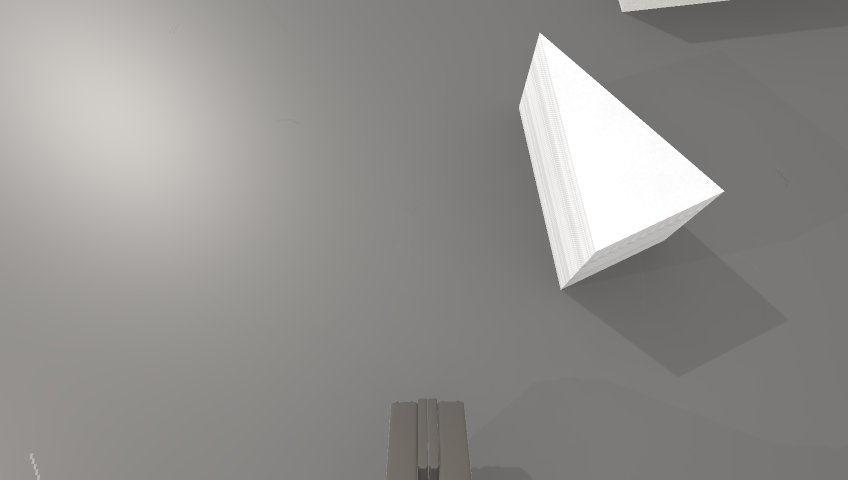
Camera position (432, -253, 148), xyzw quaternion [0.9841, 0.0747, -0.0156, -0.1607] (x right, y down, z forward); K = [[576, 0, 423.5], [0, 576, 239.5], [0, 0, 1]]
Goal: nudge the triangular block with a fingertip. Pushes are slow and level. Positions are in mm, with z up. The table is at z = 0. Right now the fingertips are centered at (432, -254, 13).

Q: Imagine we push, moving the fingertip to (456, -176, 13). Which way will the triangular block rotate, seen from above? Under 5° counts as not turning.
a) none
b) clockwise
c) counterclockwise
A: b

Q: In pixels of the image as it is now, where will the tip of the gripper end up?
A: (563, 140)

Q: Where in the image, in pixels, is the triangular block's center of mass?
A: (596, 184)
